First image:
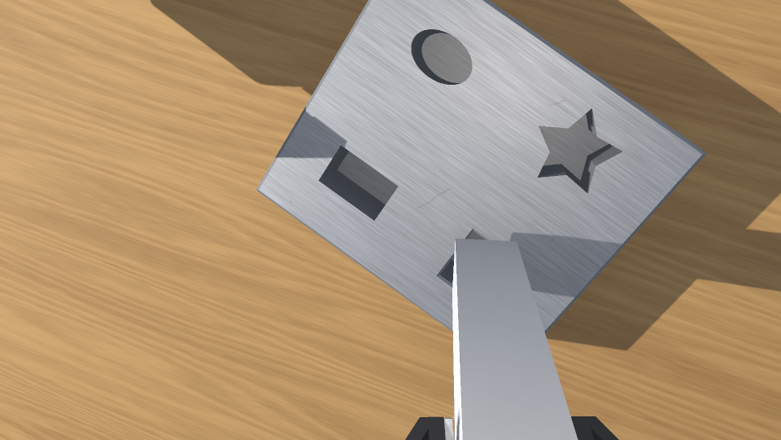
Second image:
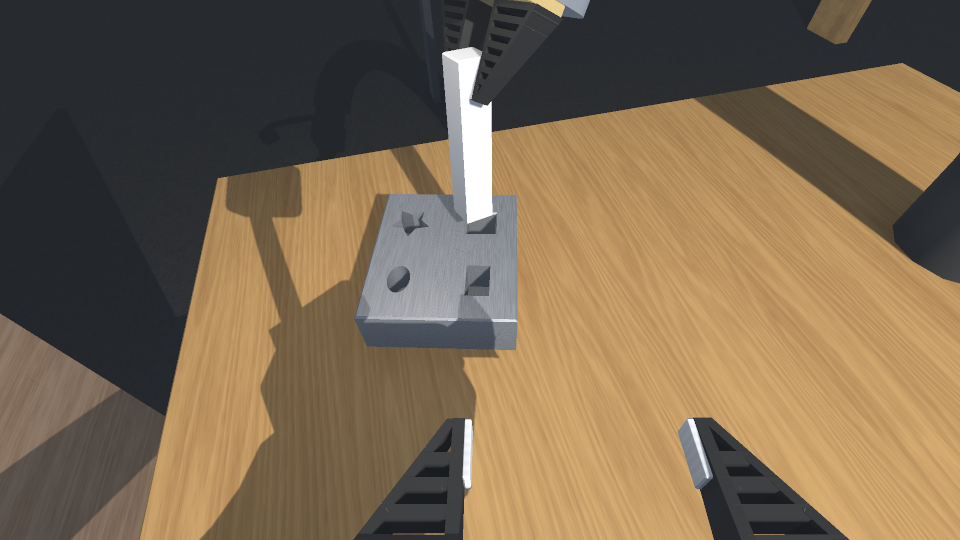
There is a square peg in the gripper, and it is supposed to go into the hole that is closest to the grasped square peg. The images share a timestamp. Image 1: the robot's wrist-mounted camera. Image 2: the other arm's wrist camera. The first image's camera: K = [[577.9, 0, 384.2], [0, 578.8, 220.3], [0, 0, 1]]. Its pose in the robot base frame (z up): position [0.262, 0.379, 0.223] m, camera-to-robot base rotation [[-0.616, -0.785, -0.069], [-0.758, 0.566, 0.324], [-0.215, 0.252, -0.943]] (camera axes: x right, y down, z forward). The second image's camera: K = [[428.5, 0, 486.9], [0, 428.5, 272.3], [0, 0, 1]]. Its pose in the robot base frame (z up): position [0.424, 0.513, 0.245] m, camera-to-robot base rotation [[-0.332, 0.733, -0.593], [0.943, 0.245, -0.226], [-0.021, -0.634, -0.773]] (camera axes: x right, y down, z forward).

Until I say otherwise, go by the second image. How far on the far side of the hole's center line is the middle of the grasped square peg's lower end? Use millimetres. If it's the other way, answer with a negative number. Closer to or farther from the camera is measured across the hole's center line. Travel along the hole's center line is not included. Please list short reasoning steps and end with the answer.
The second image: tip at x=473, y=213, hole at x=481, y=223
The first image: tip at x=483, y=266, hole at x=479, y=271
Let g be the gap along the axis, d the offset away from the second image's camera, and s the offset to the right in the second image
s ≈ -5.6 mm
In the second image it looks 6.9 mm out along the axis: 0.72 g + 0.69 d + 0.01 s = 6.9
In the first image it looks 0.9 mm across the axis (right is positive): 0.93 d - 0.37 s = 0.9
Solving: g = 10.9 mm, d = -1.3 mm
=> -1.3
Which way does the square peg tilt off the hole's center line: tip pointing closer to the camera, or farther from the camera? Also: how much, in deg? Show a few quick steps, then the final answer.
If it were straight, the square peg would be seen about 47° from end-on
It's seen about 55° from end-on
Its tail end leans 55 - 47 = 8° farther from the camera, so its tip points closer to the camera
=> Closer, 8°
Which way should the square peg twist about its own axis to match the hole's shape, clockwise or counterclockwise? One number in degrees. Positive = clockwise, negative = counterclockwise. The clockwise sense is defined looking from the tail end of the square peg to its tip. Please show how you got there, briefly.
Across its tip, its midline runs from x=462, y=217 to x=484, y=209
Matched to the hole, that would run from x=460, y=213 to x=485, y=213
So it's rolled about 32° counterclockwise
=> 32
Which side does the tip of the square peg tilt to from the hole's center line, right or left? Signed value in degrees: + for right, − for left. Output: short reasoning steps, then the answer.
Tip at x=473, y=213
50 mm back along its center line: x=470, y=147
If it were straight, that would be at x=469, y=153
The difference has a component of 1.1 px right
At about 1.61 px/mm, that's 1.1 / 1.61 = 0.7 mm
Its tail end leans asin(0.7 / 50) = 1° that way, so its tip points left
=> -1
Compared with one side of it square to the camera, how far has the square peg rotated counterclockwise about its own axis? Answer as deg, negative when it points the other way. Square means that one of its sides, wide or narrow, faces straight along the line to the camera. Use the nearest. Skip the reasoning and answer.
27
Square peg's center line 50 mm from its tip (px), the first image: x=495, y=347
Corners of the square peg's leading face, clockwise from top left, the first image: x=458, y=240, x=512, y=242, x=508, y=292, x=455, y=289
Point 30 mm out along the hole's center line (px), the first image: x=474, y=303
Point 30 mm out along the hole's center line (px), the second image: x=480, y=190
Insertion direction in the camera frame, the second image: [0.02, 0.63, 0.77]
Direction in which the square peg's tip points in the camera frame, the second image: [0.01, 0.73, 0.68]
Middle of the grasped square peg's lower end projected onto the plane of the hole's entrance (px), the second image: x=473, y=224
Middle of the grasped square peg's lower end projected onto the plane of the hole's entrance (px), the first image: x=485, y=256
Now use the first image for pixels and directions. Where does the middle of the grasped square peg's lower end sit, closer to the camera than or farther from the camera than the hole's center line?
Closer
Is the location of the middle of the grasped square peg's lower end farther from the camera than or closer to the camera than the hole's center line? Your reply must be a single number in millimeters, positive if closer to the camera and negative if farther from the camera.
5.7
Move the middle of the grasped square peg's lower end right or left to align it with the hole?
Left
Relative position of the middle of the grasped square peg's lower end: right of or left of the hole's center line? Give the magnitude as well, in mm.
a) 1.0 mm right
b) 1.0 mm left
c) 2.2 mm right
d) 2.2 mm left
a
